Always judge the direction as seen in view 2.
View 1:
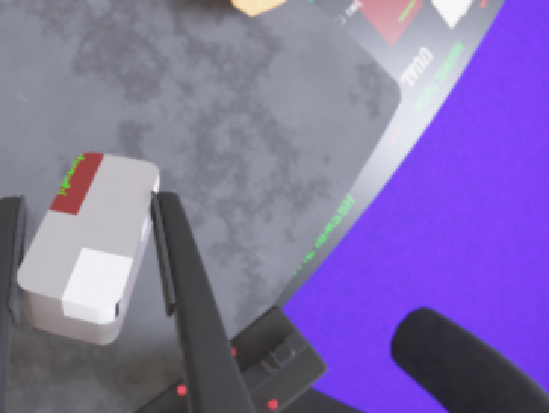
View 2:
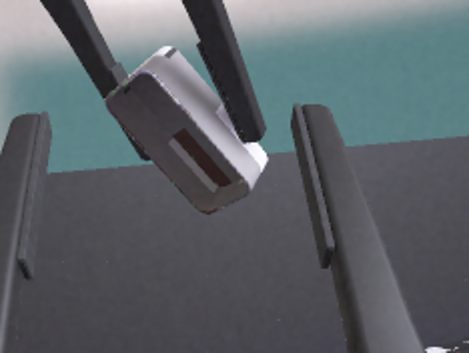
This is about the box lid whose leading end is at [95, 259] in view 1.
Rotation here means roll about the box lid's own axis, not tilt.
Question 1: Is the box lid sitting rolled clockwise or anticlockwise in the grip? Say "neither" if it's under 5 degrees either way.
anticlockwise
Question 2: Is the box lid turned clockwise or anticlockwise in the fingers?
anticlockwise
